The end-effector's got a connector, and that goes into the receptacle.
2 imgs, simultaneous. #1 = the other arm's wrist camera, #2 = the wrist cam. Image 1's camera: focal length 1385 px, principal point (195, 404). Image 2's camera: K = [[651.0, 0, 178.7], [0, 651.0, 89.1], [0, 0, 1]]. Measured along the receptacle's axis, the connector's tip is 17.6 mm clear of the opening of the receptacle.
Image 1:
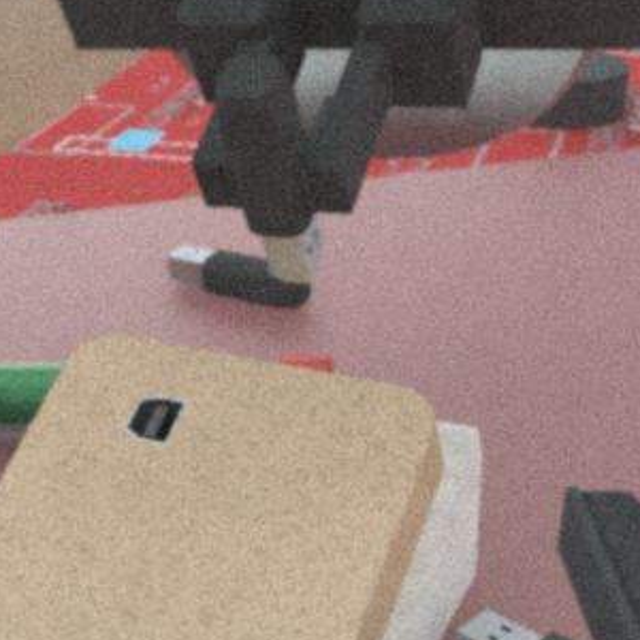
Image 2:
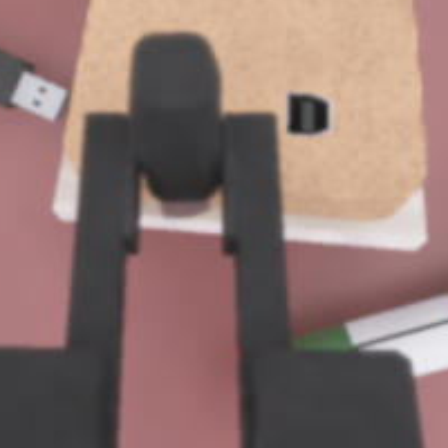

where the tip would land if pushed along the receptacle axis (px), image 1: (316, 332)

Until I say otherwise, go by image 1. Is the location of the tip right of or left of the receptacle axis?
right

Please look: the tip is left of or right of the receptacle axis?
right
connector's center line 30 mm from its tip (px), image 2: (176, 110)
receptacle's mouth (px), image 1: (154, 418)

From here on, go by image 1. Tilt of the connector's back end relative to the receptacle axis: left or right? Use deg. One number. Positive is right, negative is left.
+1
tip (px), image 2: (186, 193)
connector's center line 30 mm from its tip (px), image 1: (261, 127)
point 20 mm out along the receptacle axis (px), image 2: (325, 63)

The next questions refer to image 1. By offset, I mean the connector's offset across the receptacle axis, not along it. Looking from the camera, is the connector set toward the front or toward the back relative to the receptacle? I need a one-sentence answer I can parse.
It is set toward the back.

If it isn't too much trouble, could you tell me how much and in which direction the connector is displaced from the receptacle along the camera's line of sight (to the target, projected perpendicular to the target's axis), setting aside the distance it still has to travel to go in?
5.7 mm away from the camera
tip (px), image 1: (297, 264)
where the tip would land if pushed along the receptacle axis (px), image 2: (189, 224)
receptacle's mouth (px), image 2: (308, 114)

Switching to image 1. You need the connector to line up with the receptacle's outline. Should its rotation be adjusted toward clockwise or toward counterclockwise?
It should be adjusted toward clockwise.

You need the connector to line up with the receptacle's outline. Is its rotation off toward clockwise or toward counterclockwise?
It's off toward counterclockwise.
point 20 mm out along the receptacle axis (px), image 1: (121, 345)
